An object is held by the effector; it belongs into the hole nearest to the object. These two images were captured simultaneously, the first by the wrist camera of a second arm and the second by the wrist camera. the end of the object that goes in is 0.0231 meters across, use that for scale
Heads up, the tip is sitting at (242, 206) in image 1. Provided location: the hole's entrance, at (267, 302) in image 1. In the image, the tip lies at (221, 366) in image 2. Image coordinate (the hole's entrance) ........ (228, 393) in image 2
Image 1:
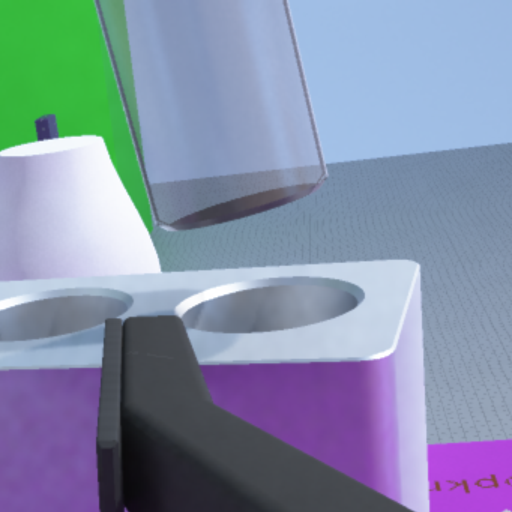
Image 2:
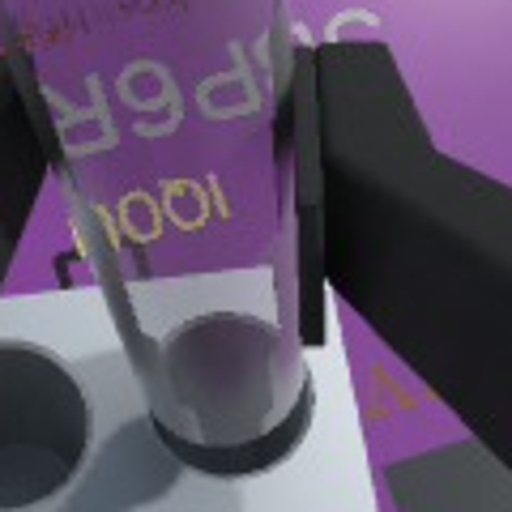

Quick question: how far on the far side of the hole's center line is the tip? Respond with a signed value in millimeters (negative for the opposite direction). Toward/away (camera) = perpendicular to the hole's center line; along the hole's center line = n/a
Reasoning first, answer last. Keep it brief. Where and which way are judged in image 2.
Image 2: tip at (221, 366), hole at (228, 393)
Image 1: tip at (242, 206), hole at (267, 302)
Let g be the gap along the axis, d the offset away from image 2's camera, and s the offset to the right in image 2
s ≈ -2.1 mm
In image 2 it looks 3.3 mm out along the axis: 0.31 g + 0.95 d + 0.02 s = 3.3
In image 1 it looks 12.8 mm out along the axis: 0.96 g + 0.21 d - 0.18 s = 12.8
Solving: g = 13.1 mm, d = -0.8 mm
=> -0.8
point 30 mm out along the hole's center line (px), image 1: (246, 71)
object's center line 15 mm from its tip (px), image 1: (213, 92)
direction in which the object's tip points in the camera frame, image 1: [0.28, 0.92, 0.28]
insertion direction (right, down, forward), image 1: [0.14, 0.92, 0.36]
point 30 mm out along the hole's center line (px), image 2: (252, 324)
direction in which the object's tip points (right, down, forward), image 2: [0.04, 0.44, 0.90]
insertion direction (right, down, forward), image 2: [-0.12, 0.43, 0.89]
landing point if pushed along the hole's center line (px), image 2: (213, 394)
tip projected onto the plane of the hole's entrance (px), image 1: (251, 303)
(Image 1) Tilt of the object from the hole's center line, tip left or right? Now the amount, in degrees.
9° right
